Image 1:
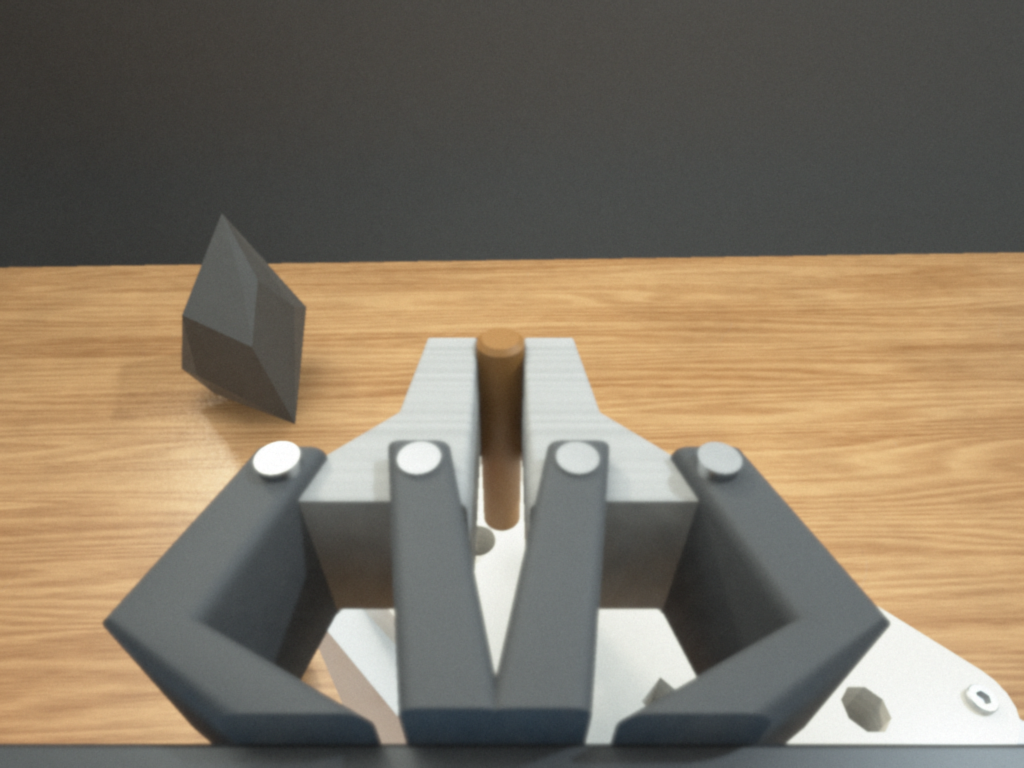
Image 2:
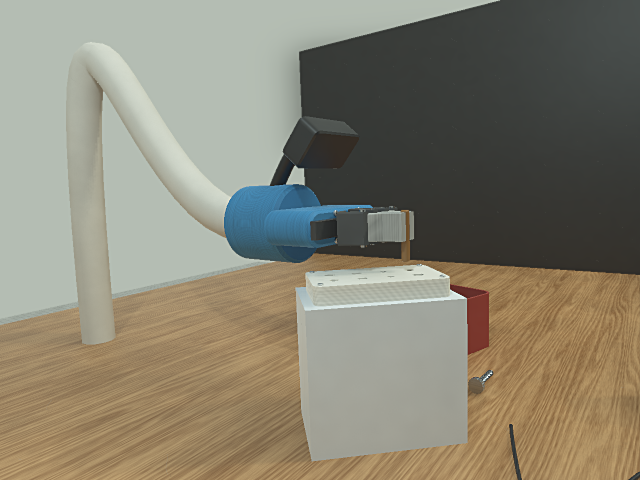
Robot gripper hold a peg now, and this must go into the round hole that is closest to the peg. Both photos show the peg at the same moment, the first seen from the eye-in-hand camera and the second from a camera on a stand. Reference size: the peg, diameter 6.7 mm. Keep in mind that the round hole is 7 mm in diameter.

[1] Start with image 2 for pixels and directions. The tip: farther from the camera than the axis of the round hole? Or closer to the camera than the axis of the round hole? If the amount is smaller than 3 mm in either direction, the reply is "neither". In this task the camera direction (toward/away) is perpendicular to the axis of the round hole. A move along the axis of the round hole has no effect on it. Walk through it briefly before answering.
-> Image 2: tip at (405, 261), round hole at (409, 270)
Image 1: tip at (501, 518), round hole at (477, 540)
Let g be the gap along the axis, d the offset away from image 2's camera, and s the offset to the right in image 2
s ≈ -2.8 mm
In image 2 it looks 6.9 mm out along the axis: 0.98 g + 0.18 d = 6.9
In image 1 it looks 4.6 mm across the axis (right is positive): -0.92 d - 0.39 s = 4.6
Solving: g = 7.7 mm, d = -3.8 mm
Final answer: Closer

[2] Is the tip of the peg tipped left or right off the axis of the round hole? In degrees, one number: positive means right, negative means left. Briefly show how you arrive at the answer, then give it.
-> Tip at (405, 261)
30 mm back along its center line: (405, 223)
If it were straight, that would be at (405, 223)
The difference has a component of 0.0 px right
At about 1.3 px/mm, that's 0.0 / 1.3 = 0.0 mm
Its back end leans asin(0.0 / 30) = 0° that way
Final answer: 0

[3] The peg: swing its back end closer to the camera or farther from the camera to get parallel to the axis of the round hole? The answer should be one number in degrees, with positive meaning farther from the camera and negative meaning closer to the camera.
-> 0
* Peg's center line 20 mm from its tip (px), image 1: (501, 441)
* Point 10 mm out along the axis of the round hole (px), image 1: (476, 507)
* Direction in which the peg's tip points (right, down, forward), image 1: [0.00, 0.76, 0.65]
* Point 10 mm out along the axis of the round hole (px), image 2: (409, 257)
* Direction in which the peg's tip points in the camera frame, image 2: [0.04, 0.99, 0.12]
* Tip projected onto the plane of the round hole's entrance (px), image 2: (405, 270)
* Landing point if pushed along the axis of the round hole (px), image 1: (502, 543)
